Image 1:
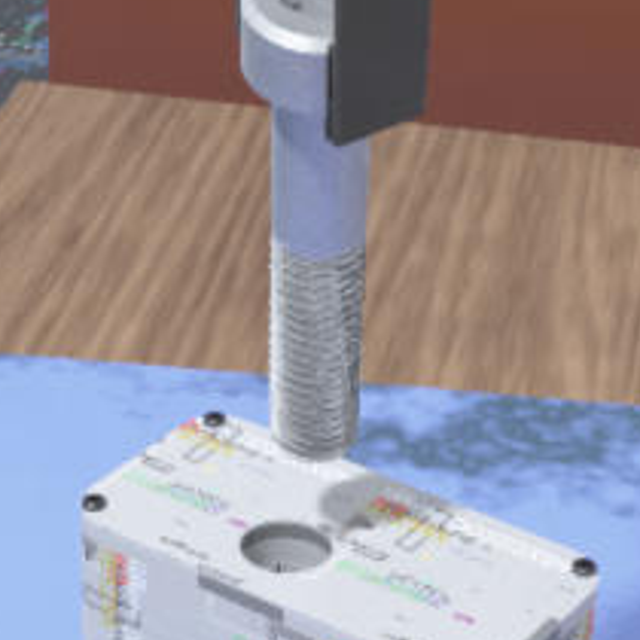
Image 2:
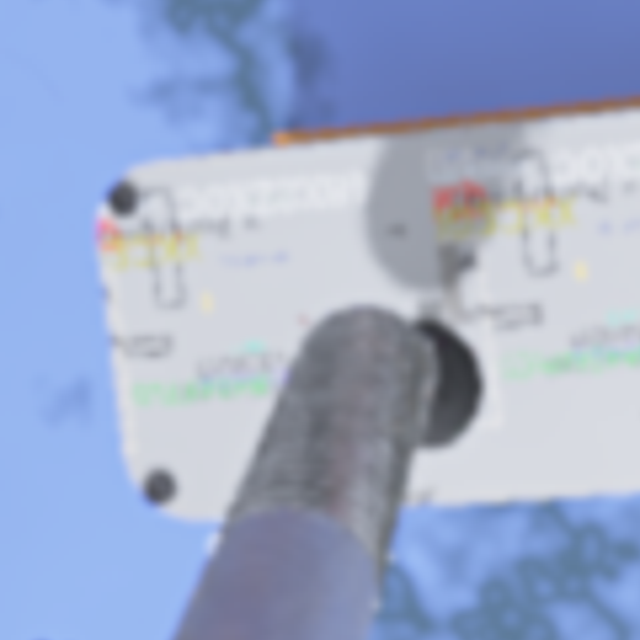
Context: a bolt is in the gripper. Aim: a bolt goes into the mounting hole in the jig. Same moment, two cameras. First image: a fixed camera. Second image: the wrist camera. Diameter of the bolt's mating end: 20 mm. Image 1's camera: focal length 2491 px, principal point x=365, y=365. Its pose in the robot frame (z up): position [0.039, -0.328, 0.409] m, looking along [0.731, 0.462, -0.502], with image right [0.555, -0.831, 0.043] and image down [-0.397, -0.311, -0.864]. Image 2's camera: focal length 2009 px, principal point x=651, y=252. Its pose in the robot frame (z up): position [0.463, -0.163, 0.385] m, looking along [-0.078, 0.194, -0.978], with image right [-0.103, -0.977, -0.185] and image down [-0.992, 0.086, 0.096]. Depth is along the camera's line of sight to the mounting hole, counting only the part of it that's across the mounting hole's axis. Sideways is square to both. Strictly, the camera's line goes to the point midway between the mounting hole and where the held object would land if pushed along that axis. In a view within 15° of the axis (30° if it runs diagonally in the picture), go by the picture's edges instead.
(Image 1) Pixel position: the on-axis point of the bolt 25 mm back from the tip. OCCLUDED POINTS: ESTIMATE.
x=315, y=354
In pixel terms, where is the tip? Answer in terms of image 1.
x=314, y=431
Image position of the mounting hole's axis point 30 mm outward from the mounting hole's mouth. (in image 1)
x=289, y=432
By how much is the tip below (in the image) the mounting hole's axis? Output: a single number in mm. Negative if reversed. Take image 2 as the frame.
-5.7
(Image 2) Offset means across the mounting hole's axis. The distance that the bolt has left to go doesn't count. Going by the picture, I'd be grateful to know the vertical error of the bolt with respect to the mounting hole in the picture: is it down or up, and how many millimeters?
Up, 5.7 mm
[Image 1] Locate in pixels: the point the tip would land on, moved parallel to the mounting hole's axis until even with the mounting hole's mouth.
x=310, y=535
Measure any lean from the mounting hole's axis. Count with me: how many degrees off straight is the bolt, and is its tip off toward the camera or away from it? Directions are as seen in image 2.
3 degrees, away from the camera.
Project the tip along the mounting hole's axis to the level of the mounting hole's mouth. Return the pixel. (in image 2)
x=425, y=339
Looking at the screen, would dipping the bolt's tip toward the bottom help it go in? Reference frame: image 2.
Yes
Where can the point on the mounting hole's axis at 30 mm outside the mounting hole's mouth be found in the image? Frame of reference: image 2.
x=354, y=418
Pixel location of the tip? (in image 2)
x=367, y=366
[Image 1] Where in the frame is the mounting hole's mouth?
x=286, y=545
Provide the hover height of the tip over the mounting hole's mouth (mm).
27.5
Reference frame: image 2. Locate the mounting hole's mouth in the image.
x=418, y=384
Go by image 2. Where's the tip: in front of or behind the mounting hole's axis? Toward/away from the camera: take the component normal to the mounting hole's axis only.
in front
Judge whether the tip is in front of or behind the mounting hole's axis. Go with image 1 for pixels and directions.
behind
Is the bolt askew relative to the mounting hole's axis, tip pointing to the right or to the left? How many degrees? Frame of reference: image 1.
1 deg right
